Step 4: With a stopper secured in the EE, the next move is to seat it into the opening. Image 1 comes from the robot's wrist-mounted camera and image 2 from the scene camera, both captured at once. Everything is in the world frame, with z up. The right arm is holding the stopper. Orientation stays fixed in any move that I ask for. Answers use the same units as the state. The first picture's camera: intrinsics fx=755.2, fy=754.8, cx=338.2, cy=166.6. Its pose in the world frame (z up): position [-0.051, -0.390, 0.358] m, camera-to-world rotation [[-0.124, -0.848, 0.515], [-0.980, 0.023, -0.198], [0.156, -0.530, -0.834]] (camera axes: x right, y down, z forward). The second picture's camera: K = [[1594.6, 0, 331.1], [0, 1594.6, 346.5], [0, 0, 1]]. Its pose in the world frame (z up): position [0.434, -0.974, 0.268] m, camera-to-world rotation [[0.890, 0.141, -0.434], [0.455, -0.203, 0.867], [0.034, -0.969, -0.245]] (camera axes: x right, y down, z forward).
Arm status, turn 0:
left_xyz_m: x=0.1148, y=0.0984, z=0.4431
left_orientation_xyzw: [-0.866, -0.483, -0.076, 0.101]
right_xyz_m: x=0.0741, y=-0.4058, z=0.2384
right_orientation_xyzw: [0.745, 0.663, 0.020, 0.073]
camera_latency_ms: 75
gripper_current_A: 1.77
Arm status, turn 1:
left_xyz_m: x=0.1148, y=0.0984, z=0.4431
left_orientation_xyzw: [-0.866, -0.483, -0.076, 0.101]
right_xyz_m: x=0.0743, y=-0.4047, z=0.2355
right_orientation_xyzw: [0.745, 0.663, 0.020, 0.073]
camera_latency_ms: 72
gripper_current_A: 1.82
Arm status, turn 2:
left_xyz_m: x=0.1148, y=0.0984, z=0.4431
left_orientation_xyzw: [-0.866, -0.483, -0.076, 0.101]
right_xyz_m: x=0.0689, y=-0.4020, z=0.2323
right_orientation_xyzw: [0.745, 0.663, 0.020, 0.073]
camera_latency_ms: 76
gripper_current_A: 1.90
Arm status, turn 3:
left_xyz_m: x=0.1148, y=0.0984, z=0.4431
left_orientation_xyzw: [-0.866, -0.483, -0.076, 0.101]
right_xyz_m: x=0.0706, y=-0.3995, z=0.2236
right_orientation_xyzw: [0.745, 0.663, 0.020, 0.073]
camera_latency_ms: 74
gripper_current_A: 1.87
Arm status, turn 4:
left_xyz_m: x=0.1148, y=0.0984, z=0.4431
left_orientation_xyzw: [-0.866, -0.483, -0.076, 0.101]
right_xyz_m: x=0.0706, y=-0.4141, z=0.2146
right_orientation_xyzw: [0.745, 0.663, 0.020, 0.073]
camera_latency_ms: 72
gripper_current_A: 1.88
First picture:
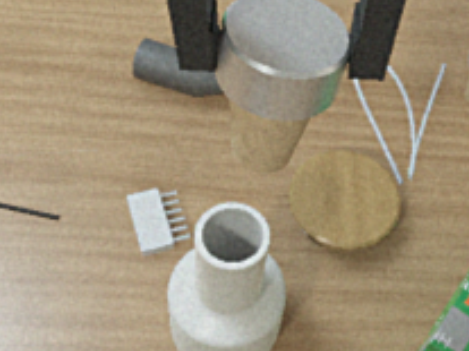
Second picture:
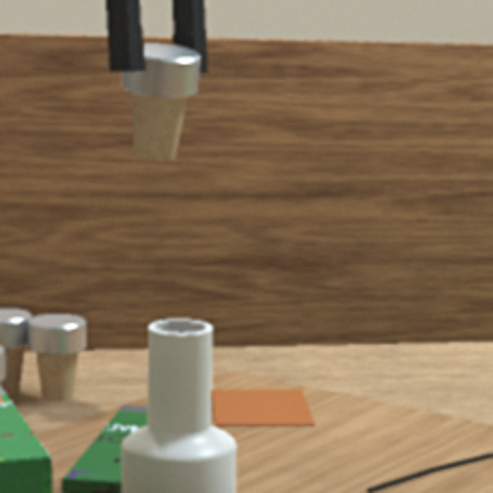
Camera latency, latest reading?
72 ms

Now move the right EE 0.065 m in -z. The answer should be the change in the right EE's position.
x=0.0000, y=0.0000, z=-0.0650
